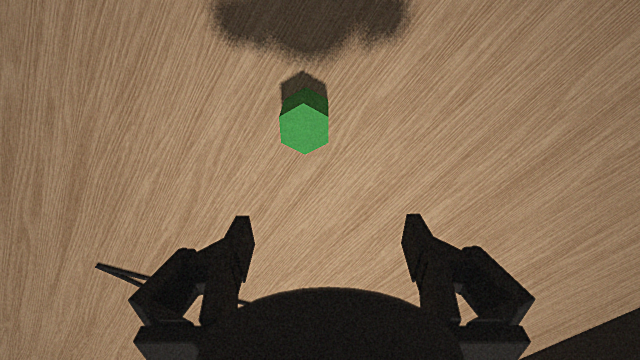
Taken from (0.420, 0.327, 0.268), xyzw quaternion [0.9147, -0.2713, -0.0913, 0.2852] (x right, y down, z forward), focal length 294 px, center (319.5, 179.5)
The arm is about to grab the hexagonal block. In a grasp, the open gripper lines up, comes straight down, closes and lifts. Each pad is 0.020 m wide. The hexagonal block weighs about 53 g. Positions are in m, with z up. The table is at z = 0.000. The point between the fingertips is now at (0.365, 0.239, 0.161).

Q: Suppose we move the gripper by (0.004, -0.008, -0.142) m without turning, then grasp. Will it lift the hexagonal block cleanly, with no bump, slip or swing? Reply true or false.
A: false

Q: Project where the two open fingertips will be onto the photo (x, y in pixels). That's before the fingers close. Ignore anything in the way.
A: (292, 122) and (376, 121)

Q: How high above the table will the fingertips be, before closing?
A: 0.019 m

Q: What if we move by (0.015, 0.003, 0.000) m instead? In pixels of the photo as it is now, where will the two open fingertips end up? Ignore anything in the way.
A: (272, 213) and (430, 212)

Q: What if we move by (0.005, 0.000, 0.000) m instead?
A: (260, 226) and (412, 225)
